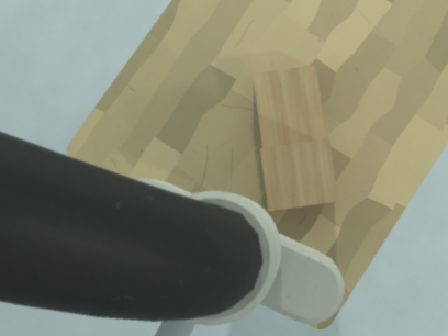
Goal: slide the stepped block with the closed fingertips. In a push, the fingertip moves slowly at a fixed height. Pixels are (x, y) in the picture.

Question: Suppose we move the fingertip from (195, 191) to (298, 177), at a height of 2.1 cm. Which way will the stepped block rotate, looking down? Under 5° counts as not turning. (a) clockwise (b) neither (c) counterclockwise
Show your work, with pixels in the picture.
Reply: In the picture, it goes mostly right.
The center of mass is at (296, 155).
The push's line passes below the center of mass.
Pushing right, below the center of mass, turns it counterclockwise.
Answer: c
